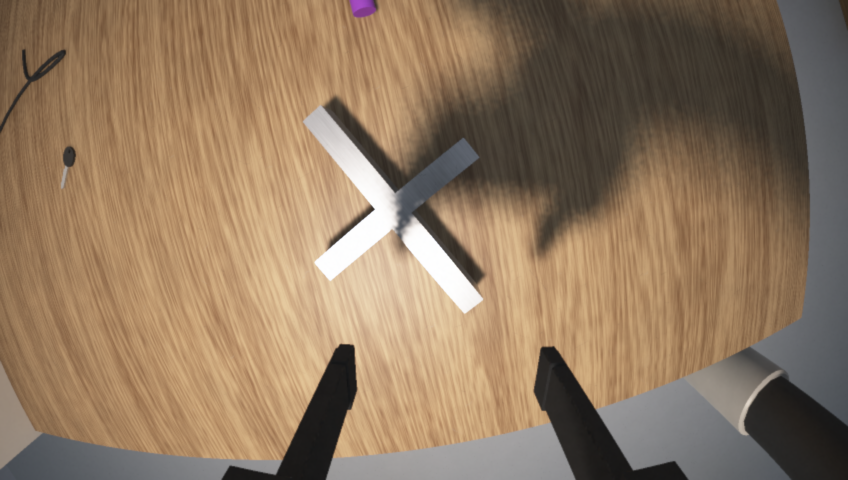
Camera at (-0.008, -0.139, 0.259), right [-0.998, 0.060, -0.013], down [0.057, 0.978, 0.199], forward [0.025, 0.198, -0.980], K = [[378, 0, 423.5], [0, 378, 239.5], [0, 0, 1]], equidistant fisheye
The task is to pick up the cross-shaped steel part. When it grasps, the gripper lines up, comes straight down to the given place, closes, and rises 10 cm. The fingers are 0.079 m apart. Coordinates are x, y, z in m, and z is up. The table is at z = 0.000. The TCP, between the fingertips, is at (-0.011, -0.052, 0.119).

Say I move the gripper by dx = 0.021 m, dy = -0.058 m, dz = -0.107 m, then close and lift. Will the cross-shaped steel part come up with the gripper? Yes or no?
Yes

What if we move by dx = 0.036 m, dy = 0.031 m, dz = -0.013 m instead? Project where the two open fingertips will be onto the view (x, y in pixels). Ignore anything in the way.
(300, 406) and (454, 415)

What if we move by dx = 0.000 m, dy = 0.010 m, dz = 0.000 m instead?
(359, 387) and (535, 389)

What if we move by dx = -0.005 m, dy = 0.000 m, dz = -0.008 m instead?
(369, 359) and (541, 360)

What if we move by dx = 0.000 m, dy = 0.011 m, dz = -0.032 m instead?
(369, 354) and (520, 356)

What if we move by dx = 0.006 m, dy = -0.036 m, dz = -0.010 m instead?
(337, 283) and (521, 287)

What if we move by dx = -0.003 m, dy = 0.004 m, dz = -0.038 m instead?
(375, 338) and (524, 340)

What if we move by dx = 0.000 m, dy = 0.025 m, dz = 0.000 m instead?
(364, 413) and (533, 413)
